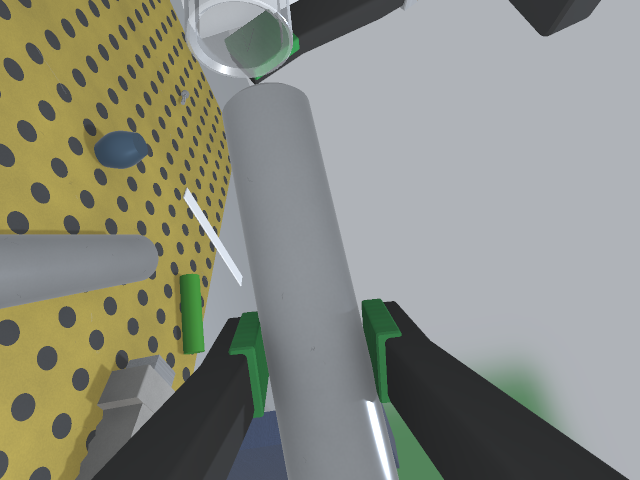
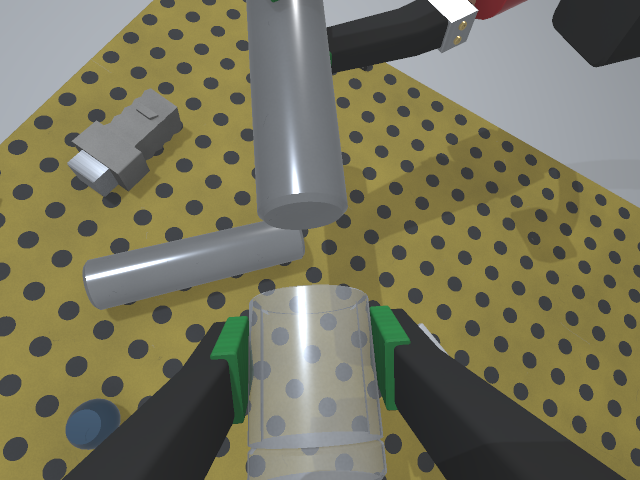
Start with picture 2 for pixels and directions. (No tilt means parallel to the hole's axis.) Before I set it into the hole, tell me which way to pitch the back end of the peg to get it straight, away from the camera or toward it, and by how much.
Away from the camera by 6°
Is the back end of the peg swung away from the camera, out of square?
No
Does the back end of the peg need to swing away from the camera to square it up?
Yes
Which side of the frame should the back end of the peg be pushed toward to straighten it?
Right
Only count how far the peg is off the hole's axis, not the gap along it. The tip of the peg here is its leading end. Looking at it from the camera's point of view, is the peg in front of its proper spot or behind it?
front
